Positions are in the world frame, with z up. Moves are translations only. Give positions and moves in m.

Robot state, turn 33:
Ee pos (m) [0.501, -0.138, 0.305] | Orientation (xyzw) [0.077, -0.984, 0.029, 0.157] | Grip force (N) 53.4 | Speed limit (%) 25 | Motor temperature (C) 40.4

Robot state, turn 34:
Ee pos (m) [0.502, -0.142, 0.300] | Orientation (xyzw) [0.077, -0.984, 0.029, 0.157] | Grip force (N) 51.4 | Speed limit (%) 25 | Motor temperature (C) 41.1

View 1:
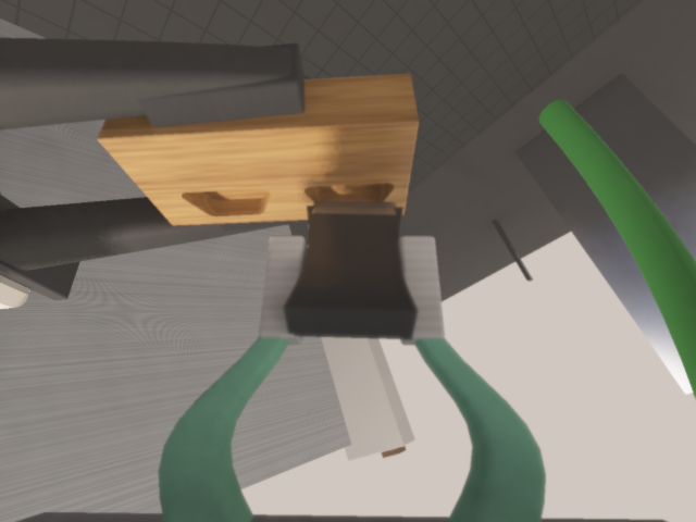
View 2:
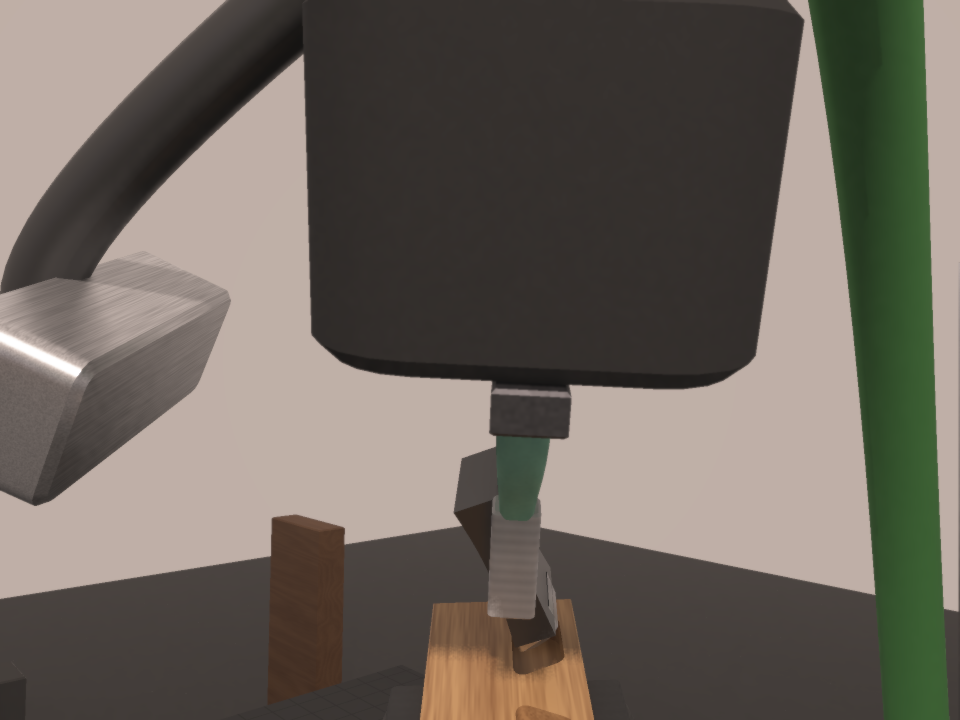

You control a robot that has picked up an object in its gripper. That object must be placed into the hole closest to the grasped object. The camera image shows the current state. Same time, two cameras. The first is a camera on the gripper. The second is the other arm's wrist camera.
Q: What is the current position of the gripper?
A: [0.502, -0.142, 0.300]
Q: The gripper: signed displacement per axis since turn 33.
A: [0.001, -0.004, -0.005]
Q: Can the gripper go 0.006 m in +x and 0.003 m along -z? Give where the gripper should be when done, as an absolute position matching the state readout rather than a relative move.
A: [0.508, -0.142, 0.297]
